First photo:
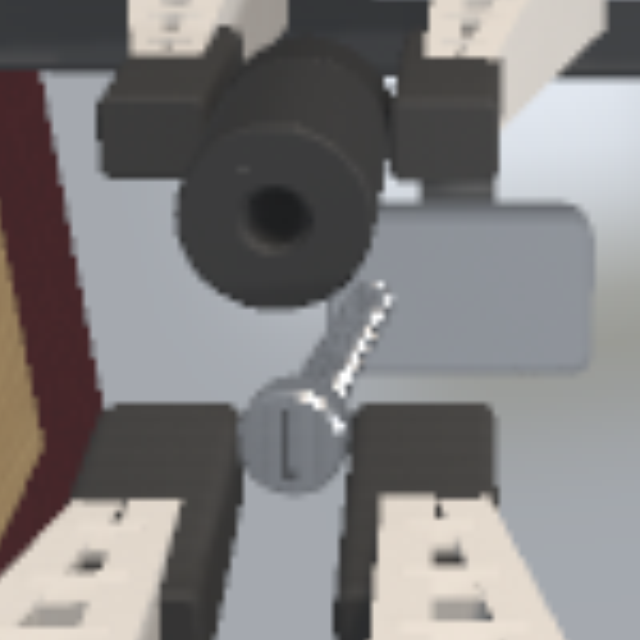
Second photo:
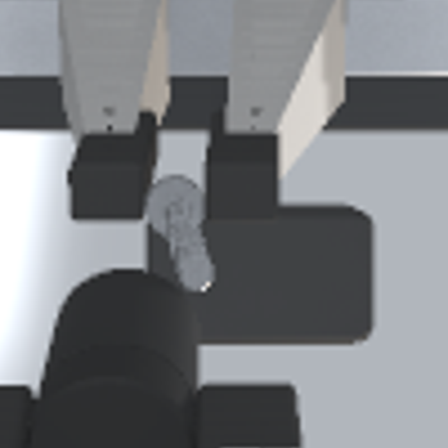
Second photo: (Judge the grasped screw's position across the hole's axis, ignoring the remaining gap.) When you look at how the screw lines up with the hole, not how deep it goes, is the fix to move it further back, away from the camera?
Yes

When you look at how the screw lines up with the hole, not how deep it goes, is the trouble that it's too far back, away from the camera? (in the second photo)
No

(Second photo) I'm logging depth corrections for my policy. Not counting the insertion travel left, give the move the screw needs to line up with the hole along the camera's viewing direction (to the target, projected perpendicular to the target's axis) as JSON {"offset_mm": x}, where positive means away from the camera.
{"offset_mm": 7.6}

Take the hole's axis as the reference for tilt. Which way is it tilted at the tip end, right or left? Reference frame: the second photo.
right

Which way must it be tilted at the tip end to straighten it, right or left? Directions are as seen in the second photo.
left

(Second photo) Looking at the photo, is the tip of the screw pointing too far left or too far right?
It's pointing too far right.

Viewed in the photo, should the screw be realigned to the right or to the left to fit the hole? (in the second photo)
Left

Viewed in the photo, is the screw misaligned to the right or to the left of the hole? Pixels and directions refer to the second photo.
Right

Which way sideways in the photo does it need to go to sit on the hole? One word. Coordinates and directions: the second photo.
left

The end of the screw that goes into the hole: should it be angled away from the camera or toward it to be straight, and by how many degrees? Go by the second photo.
Away from the camera, 4°

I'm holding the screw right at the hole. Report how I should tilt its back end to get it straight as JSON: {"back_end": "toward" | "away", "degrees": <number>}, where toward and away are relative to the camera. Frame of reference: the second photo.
{"back_end": "toward", "degrees": 4}

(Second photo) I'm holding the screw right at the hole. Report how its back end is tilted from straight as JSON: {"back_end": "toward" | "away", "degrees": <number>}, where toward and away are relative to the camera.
{"back_end": "away", "degrees": 4}
